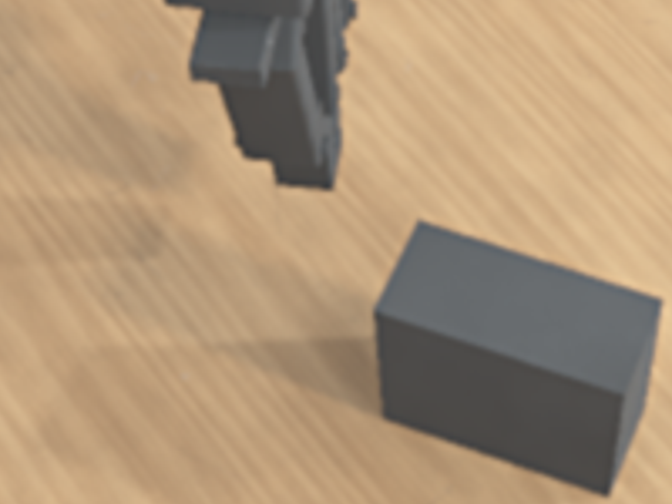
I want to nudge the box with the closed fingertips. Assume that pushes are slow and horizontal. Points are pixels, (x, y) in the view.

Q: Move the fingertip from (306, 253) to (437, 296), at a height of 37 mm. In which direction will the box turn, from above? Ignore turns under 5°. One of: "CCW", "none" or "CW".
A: none
